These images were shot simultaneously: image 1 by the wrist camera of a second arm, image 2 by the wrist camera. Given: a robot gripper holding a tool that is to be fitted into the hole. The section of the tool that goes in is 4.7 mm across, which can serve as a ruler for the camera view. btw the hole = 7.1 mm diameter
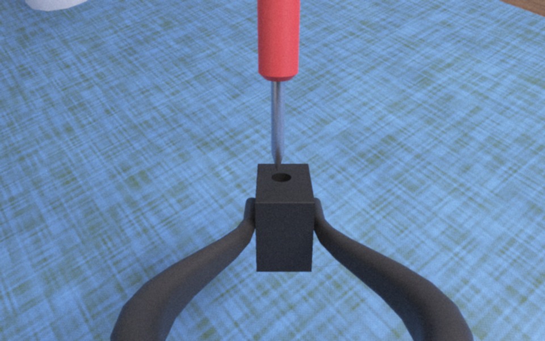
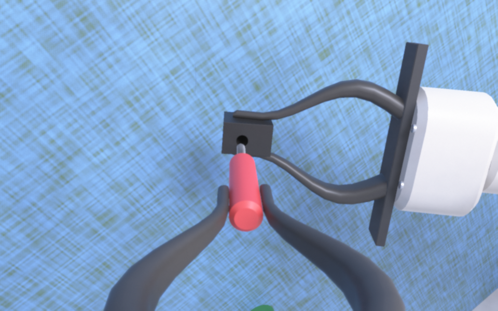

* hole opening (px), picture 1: (281, 177)
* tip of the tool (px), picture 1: (277, 170)
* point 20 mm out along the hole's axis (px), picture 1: (281, 124)
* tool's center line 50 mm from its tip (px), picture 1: (278, 23)
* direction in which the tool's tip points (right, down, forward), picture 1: [0.00, 0.90, 0.44]
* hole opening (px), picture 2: (242, 140)
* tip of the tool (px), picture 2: (240, 144)
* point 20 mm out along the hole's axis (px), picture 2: (243, 151)
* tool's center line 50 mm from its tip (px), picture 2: (243, 176)
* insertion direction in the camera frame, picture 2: [-0.04, -0.33, 0.94]
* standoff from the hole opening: 2.3 mm
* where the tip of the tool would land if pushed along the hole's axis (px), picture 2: (240, 142)
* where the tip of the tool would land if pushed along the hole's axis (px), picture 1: (277, 176)
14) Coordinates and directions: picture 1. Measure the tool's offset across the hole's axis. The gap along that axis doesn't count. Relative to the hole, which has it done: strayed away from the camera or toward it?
away
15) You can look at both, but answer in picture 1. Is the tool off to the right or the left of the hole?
It's off to the left.
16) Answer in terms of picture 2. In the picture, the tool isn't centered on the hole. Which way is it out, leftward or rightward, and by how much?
Leftward, 1.2 mm
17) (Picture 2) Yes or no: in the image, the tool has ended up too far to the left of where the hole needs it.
Yes
